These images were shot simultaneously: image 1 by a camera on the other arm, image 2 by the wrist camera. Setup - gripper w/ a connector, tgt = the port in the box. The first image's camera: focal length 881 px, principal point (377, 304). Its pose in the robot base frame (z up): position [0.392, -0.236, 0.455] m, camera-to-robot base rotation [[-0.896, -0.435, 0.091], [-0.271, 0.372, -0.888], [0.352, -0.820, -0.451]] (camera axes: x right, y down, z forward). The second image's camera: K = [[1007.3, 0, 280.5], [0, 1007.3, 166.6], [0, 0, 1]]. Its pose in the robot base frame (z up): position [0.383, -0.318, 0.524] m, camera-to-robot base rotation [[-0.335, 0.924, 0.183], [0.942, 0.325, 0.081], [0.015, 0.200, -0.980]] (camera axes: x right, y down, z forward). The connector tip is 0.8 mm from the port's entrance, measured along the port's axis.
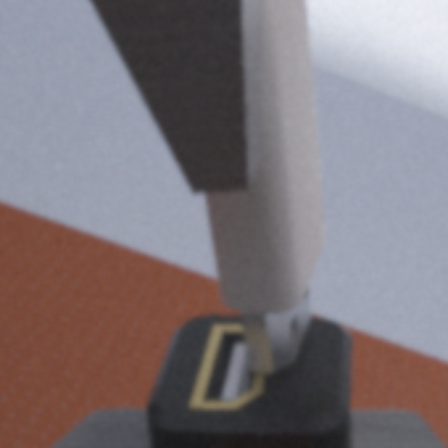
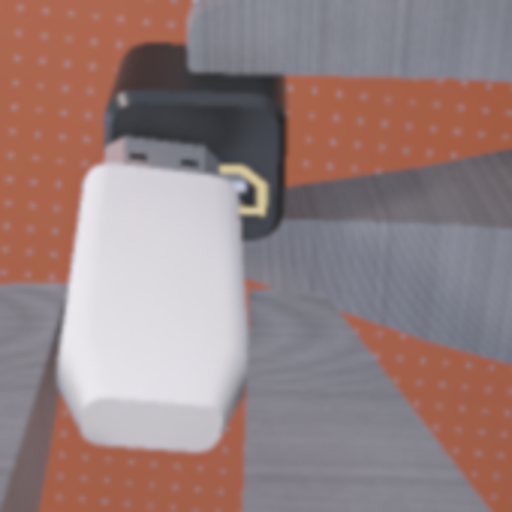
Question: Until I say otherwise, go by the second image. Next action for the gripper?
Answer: Tilt the connector's rear end 4.5° left and 3.7° to the near side, pivoting on its tip. Twist it 8.9° counterclockwise, as seen from its rear end. Move the connector 0.005 m right and 0.004 m to the far side. Then guide it straight in.
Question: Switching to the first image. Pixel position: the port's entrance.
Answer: (234, 364)
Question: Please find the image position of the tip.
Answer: (284, 337)
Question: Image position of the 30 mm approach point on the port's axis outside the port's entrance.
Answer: (221, 101)
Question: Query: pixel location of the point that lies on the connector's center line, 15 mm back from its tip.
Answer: (271, 223)
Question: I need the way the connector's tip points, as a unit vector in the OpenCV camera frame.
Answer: [0.04, 0.83, 0.55]
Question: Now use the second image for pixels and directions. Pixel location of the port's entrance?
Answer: (201, 189)
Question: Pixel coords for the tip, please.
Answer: (162, 155)
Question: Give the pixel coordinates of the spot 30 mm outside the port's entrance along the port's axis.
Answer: (183, 342)
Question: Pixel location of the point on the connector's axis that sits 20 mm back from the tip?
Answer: (158, 258)
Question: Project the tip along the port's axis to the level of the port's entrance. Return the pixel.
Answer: (163, 152)
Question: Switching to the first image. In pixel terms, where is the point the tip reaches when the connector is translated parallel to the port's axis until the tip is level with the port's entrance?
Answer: (284, 343)
